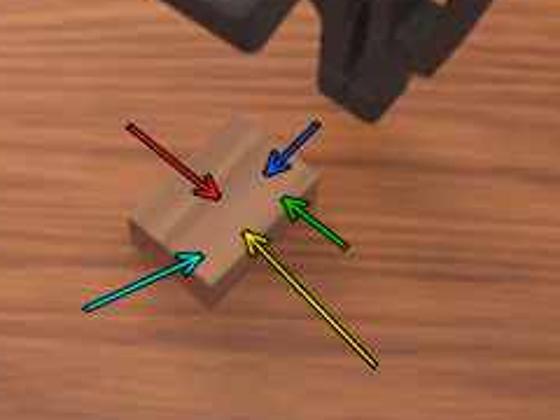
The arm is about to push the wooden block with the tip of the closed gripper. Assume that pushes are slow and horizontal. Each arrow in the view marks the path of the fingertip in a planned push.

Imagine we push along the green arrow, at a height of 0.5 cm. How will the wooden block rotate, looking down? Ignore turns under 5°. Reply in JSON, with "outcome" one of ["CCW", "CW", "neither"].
{"outcome": "CCW"}

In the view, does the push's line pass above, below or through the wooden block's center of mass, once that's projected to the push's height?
Above it

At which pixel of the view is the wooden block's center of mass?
[224, 209]

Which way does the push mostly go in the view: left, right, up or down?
left
